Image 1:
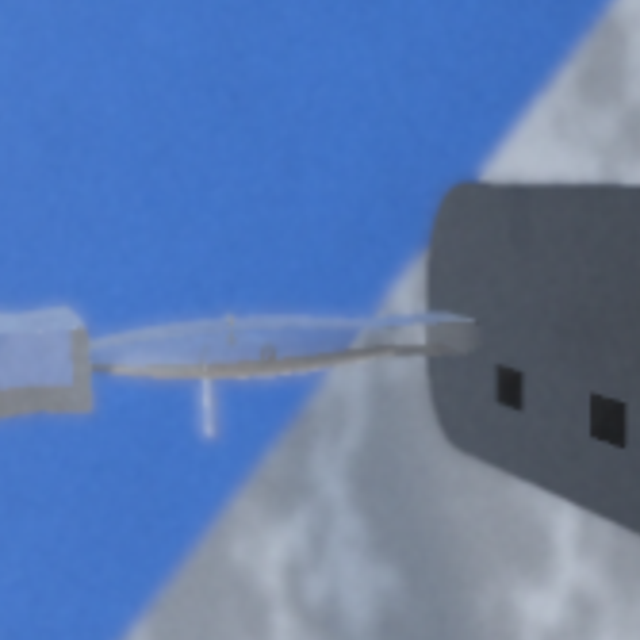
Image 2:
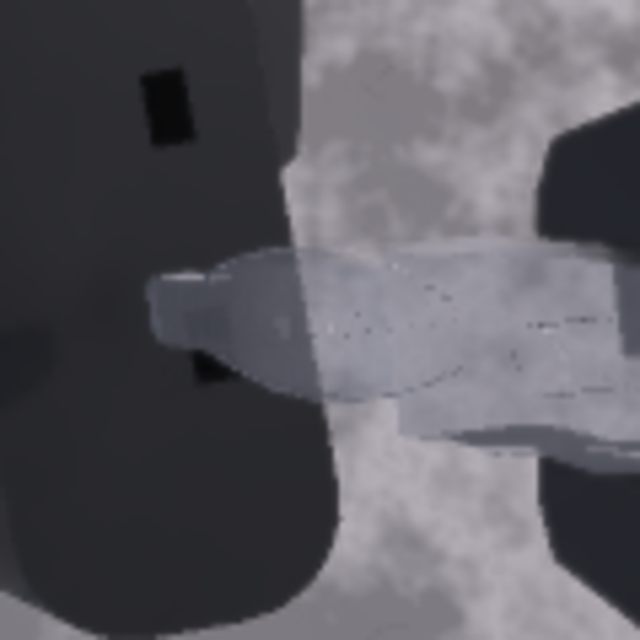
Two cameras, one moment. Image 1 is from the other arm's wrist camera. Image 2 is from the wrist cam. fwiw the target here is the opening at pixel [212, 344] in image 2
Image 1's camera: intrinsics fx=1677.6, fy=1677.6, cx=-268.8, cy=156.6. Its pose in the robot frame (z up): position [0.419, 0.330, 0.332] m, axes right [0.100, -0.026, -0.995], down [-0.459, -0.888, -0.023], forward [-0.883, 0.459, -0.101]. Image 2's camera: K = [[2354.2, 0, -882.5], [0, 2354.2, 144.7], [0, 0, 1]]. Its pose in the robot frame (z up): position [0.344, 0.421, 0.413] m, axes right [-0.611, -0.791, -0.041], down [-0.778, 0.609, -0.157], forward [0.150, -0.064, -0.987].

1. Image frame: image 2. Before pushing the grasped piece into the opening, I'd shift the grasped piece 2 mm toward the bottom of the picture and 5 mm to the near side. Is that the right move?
Not yet. That move goes the wrong way. Swing the grasped piece's rear end 5° to the near side, pivoting on its tip. Roll it 4° counterclockwise, as seen from its rear end. Move the grasped piece 2 mm toward the bottom of the picture and 5 mm to the far side. Then slide it straight in.
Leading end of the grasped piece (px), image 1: (473, 330)
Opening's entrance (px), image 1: (509, 387)
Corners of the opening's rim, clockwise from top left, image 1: (497, 363), (523, 372), (523, 412), (496, 402)
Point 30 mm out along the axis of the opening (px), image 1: (68, 377)
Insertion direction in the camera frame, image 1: [1.00, 0.01, -0.06]
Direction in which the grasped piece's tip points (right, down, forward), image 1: [1.00, -0.08, -0.06]
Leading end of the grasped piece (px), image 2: (161, 307)
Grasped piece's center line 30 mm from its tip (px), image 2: (499, 342)
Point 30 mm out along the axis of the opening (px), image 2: (499, 398)
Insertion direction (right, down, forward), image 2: [0.00, 0.00, 1.00]
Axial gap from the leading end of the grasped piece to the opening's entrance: 4 mm
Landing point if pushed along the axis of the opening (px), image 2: (134, 303)
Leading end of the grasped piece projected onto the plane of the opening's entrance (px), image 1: (531, 331)

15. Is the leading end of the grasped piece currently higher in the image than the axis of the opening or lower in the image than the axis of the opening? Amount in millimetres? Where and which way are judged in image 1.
Higher, 4 mm

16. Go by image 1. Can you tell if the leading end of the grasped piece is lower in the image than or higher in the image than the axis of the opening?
Higher
